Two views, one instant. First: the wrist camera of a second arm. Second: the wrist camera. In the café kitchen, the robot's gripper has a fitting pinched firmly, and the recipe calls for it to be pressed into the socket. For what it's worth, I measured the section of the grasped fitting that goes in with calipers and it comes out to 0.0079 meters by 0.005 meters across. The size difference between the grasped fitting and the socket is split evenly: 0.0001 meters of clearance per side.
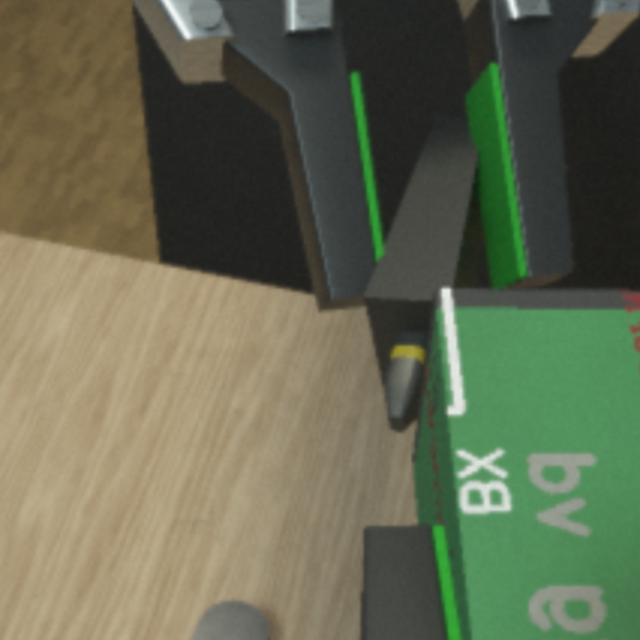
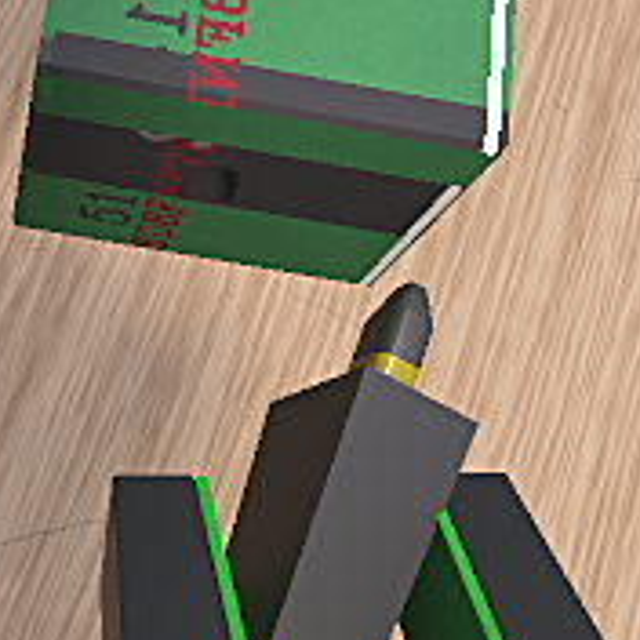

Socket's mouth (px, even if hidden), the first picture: (584, 370)
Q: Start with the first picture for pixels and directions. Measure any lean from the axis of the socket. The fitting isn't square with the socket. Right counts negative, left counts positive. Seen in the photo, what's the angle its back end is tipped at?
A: -14°
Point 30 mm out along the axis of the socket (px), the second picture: (170, 499)
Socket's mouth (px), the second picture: (209, 185)
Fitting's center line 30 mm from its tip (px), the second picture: (317, 555)
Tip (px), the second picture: (411, 289)
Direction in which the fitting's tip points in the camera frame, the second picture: [0.38, -0.88, 0.29]
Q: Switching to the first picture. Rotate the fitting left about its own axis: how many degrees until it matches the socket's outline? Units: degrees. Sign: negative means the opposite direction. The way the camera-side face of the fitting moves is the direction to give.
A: -11
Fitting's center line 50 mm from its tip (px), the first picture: (453, 194)
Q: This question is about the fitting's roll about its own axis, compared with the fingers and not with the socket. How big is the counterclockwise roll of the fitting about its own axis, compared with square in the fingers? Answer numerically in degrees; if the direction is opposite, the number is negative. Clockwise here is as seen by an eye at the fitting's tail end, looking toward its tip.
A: -12
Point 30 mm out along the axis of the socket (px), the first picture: (552, 217)
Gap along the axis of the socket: 1.3 mm
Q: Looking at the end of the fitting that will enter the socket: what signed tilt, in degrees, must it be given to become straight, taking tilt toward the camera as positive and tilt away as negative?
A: -3°
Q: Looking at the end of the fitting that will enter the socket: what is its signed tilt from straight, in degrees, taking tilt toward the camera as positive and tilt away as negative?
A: 3°
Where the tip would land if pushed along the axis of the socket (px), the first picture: (397, 431)
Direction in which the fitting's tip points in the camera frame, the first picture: [-0.17, 0.78, -0.60]
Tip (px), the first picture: (396, 424)
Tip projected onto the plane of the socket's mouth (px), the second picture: (412, 277)
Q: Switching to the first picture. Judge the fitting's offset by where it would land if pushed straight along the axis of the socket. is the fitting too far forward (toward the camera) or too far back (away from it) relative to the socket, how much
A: too far back, 7.9 mm
